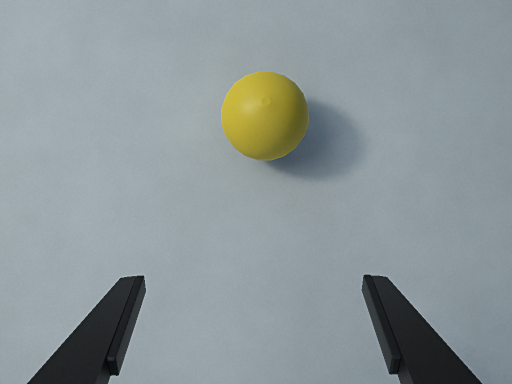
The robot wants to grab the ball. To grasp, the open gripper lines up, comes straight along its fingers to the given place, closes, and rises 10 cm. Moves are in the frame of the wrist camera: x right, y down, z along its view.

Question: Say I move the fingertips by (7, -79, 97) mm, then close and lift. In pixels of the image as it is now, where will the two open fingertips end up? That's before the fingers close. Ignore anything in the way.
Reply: (205, 83) and (331, 83)

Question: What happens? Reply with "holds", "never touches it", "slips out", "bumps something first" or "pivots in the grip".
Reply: slips out
